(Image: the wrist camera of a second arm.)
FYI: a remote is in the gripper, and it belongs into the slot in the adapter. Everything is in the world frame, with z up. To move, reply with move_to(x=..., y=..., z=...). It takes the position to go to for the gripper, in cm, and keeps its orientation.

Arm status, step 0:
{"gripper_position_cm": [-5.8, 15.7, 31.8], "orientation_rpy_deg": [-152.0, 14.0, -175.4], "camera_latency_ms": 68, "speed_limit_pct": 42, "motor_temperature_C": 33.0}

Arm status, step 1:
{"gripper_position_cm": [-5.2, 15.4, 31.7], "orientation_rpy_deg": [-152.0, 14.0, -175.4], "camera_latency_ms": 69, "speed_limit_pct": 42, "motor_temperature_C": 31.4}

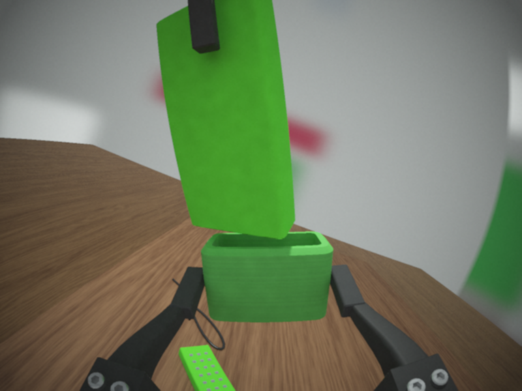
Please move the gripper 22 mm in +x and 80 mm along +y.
move_to(x=-3.0, y=23.4, z=31.7)
